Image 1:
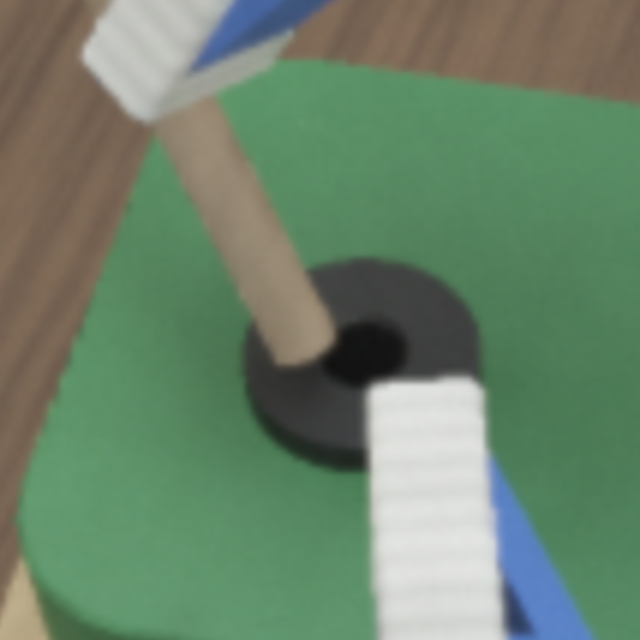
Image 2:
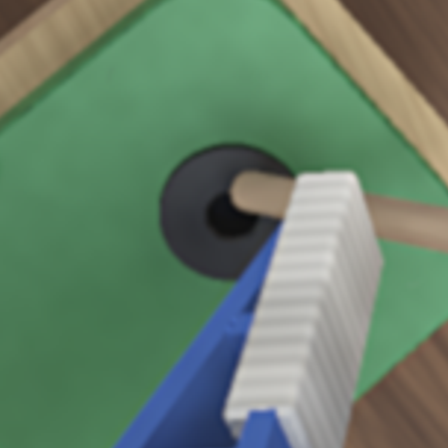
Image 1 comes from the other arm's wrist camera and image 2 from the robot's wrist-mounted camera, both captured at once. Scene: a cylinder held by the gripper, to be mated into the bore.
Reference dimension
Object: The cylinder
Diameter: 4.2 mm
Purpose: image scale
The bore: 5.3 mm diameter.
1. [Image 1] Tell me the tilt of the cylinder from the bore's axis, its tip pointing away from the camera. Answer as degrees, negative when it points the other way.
-26.1
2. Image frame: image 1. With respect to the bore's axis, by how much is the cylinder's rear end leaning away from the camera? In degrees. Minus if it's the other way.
26.1
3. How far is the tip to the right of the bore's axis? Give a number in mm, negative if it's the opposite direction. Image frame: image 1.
-3
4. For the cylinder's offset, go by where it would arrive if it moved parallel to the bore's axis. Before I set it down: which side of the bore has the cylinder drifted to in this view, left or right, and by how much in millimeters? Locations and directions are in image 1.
Left, 3 millimeters
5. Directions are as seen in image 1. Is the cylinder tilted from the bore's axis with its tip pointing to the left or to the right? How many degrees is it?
20.3 degrees right
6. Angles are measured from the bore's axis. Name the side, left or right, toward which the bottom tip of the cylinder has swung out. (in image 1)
right
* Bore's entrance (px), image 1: (361, 350)
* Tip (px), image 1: (305, 345)
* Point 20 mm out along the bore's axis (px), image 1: (346, 129)
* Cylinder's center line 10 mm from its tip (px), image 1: (235, 211)
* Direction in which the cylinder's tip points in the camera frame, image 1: [0.41, 0.78, 0.48]
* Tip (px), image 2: (249, 190)
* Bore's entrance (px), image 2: (234, 216)
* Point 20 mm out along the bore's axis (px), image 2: (240, 271)
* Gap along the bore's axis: 1 mm
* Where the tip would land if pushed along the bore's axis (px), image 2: (248, 188)
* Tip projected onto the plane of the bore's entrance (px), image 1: (306, 358)
